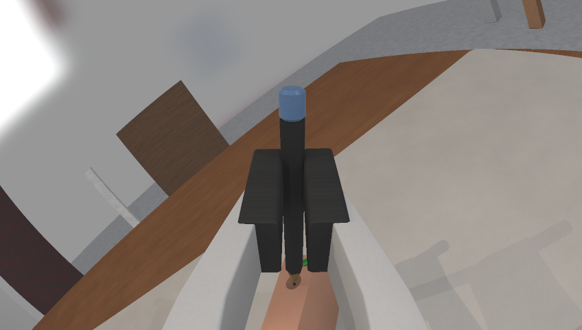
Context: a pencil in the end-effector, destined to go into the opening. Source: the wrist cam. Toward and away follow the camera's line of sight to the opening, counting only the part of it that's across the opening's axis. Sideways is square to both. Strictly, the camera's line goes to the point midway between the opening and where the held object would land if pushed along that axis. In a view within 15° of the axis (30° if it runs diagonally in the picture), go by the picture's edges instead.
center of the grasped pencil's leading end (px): [294, 285]
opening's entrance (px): [293, 281]
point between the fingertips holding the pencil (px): [293, 173]
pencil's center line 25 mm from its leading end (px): [294, 253]
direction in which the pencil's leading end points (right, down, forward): [0.01, 0.86, 0.52]
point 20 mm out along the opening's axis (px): [271, 260]

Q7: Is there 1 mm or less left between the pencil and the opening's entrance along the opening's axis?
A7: yes
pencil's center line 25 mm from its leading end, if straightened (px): [265, 257]

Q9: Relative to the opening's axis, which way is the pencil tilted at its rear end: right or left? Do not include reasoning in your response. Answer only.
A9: right

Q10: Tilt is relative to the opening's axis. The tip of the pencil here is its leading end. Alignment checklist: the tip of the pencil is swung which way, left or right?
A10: left

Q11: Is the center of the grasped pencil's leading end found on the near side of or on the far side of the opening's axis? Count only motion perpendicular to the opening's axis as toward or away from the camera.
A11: near side

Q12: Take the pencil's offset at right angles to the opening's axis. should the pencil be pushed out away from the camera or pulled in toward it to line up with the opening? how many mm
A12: pushed out away from the camera, 2.6 mm

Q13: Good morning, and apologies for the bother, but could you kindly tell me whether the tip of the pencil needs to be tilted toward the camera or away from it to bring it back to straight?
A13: Toward

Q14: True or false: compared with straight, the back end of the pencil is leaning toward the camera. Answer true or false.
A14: true
